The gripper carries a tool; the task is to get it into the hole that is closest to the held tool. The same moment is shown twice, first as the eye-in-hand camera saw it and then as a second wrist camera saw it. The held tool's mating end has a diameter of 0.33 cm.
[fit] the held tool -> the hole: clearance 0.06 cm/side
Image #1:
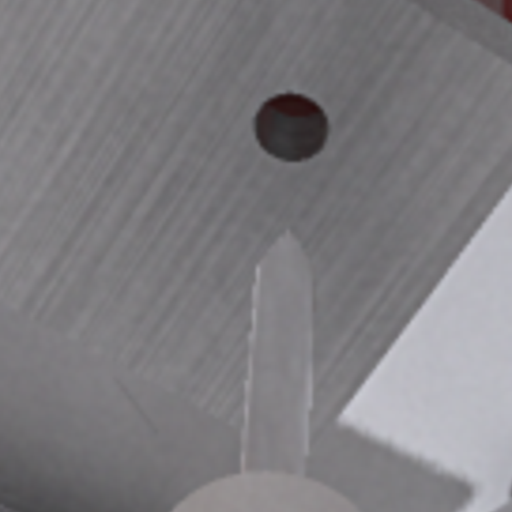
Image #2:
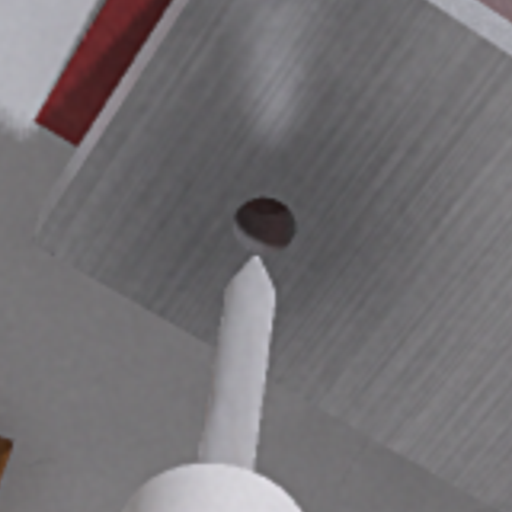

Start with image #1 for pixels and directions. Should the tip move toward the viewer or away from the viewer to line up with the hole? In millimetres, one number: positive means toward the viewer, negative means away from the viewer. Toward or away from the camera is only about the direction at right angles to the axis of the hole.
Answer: 2.2
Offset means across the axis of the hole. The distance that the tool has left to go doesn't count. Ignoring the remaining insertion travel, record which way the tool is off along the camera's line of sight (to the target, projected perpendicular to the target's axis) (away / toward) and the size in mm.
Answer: Away, 2.2 mm
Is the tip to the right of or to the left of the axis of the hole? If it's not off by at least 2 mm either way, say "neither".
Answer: neither
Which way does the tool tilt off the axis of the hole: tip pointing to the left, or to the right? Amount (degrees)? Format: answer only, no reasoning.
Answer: Left, 1.3°
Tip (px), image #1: (287, 233)
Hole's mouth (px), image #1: (291, 127)
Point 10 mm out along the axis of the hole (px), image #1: (282, 206)
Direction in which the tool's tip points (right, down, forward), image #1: [-0.03, -0.61, 0.79]
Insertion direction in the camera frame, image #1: [-0.01, -0.61, 0.79]
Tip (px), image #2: (255, 258)
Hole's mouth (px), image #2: (264, 226)
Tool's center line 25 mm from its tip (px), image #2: (225, 463)
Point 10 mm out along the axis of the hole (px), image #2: (258, 294)
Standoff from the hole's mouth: 9.1 mm
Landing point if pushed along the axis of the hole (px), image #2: (261, 197)
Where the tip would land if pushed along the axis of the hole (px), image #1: (295, 161)
